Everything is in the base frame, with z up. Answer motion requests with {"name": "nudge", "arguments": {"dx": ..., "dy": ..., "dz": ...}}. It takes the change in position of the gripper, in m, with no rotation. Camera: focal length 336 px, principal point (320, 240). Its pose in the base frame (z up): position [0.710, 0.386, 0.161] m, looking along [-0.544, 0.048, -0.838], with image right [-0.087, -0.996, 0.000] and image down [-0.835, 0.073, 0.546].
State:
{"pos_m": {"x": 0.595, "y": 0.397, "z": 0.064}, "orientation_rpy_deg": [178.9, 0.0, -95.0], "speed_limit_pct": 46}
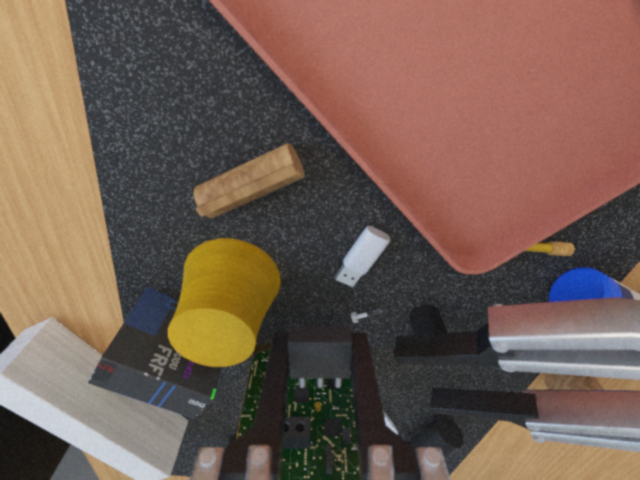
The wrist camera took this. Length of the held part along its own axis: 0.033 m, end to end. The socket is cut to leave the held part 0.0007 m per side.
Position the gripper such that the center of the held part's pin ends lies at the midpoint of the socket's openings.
{"name": "nudge", "arguments": {"dx": -0.038, "dy": 0.022, "dz": -0.002}}
